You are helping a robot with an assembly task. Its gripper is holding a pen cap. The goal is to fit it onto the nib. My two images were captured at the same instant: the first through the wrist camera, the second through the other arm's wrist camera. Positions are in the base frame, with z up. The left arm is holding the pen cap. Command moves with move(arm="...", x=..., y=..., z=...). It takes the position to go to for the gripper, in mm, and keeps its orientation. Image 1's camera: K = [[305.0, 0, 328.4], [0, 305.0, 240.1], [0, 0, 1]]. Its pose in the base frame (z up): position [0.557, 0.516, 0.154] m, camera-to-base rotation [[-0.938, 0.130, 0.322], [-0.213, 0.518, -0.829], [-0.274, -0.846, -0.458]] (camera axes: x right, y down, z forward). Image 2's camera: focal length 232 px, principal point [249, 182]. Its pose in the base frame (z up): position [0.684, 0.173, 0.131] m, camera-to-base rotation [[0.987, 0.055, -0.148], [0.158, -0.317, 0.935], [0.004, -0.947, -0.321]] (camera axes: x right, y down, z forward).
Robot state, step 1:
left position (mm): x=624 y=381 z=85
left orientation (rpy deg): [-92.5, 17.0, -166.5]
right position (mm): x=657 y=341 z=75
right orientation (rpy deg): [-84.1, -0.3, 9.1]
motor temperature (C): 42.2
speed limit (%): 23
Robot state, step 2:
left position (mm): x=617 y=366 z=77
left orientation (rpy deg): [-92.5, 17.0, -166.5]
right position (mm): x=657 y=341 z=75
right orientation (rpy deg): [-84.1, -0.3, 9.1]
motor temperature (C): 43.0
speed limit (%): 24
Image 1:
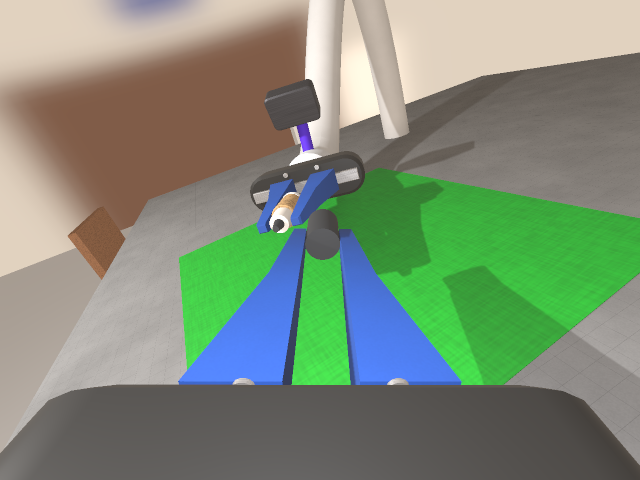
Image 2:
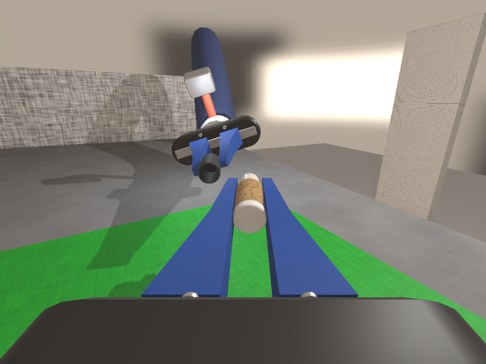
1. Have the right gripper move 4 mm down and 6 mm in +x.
move(arm="right", x=663, y=341, z=71)

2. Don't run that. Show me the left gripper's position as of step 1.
x=624 y=381 z=85

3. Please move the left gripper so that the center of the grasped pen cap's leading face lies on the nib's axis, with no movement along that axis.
move(arm="left", x=651, y=371, z=78)
